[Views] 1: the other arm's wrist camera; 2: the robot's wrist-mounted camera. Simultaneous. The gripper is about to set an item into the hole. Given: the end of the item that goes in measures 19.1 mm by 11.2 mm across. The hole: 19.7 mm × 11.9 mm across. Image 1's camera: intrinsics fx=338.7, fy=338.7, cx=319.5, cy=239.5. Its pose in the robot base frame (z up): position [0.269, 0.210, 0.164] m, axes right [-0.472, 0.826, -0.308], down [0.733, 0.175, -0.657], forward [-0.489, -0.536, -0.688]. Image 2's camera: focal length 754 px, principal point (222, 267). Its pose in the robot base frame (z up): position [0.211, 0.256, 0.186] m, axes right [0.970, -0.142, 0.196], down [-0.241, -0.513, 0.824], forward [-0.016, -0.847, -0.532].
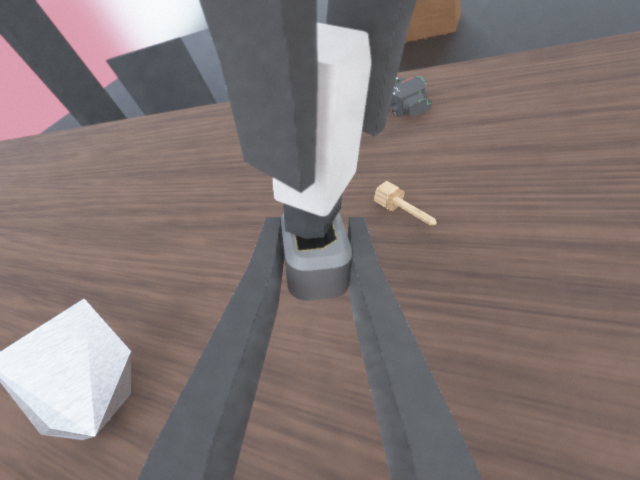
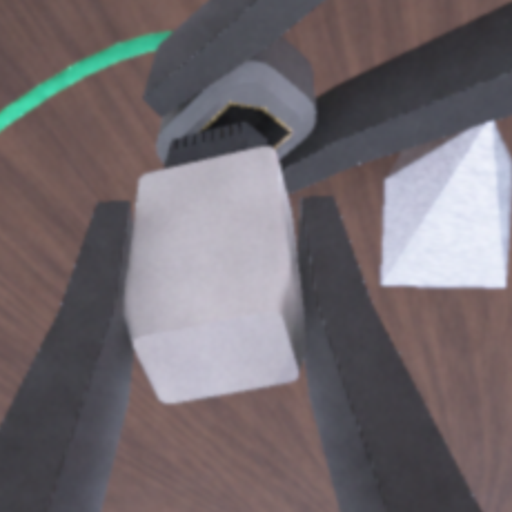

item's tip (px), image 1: (315, 217)
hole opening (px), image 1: (313, 226)
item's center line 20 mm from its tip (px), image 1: (317, 163)
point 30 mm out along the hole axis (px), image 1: (313, 134)
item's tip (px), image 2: (216, 156)
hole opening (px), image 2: (230, 146)
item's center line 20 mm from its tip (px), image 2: (216, 223)
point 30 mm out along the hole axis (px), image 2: (219, 263)
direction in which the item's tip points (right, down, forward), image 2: [-0.01, -0.64, 0.76]
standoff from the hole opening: 2 mm
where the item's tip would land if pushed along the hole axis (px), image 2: (217, 150)
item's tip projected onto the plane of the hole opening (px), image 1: (315, 221)
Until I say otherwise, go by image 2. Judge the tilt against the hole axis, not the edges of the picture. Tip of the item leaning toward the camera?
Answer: No
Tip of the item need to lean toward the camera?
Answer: Yes
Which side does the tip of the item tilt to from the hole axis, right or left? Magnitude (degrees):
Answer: 3.5 degrees left
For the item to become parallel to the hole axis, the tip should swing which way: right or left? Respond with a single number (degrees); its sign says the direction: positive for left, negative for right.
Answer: -3.5
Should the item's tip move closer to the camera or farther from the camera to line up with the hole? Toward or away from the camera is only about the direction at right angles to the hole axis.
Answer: closer
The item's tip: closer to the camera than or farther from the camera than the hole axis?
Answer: farther
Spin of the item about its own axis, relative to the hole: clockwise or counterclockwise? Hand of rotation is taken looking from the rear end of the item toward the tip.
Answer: clockwise
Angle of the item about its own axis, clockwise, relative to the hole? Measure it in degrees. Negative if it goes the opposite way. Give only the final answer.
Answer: 33.8
